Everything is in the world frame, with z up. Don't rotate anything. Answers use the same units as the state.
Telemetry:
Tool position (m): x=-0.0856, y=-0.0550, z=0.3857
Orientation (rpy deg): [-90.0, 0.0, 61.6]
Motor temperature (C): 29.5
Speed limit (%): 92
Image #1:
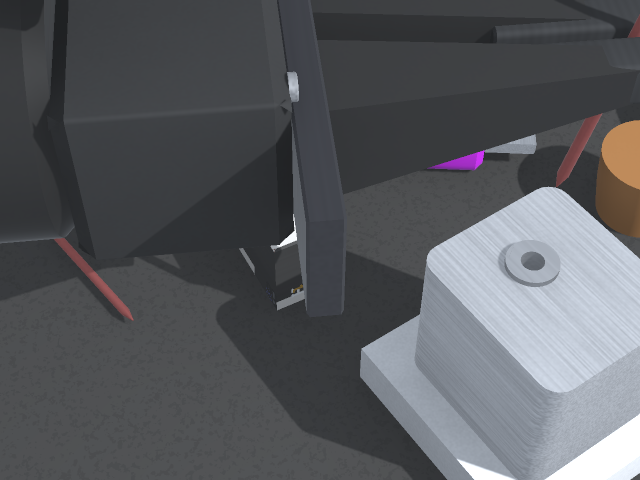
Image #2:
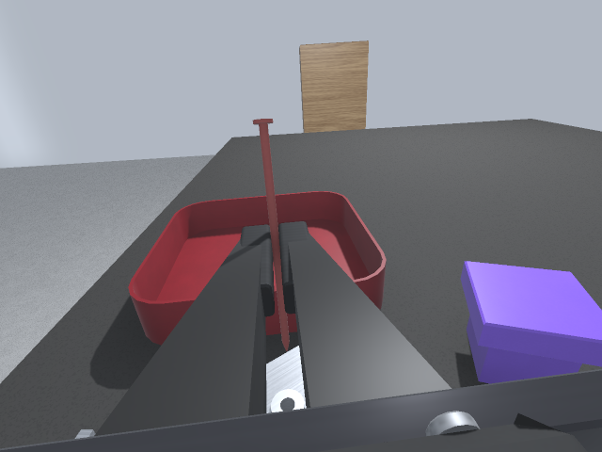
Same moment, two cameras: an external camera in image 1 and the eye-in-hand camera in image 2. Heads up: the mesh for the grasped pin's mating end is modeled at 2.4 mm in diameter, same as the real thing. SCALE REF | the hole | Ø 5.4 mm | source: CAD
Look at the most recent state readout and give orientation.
[-90.0, 0.0, 61.6]
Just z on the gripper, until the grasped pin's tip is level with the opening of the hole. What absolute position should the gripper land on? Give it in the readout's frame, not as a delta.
x=-0.0856, y=-0.0550, z=0.3590
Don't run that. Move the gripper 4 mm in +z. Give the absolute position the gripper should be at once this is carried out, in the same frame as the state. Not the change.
x=-0.0856, y=-0.0550, z=0.3897
